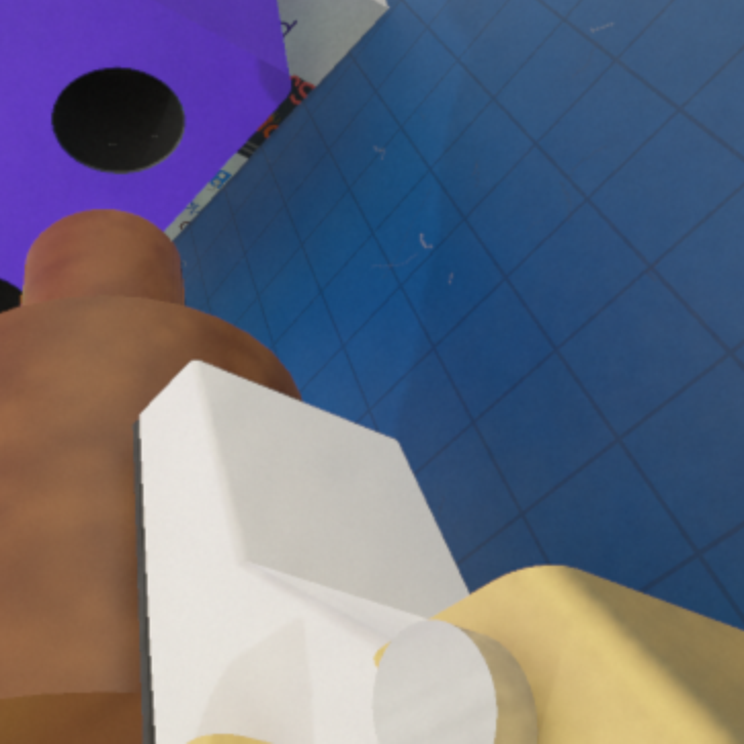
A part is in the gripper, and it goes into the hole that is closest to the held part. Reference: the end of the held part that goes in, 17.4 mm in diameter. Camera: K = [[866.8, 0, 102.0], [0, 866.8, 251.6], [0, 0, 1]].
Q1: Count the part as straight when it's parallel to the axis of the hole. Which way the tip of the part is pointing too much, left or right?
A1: It points too much to the left.
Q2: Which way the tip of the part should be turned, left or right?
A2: It should be turned to the right.
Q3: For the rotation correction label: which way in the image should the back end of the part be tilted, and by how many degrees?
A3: Left, 2.6°
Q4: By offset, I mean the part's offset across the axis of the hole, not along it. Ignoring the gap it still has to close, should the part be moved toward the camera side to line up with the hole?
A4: No
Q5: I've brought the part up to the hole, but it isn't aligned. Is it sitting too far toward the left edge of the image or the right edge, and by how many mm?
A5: The left edge, 0.7 mm
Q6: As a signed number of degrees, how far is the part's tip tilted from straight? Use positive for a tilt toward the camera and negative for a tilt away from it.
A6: -5.7°
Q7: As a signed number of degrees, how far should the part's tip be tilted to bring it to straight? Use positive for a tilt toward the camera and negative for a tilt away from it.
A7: +5.7°
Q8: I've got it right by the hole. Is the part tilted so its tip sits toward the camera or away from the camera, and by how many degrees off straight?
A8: Tip away from the camera, 5.7°
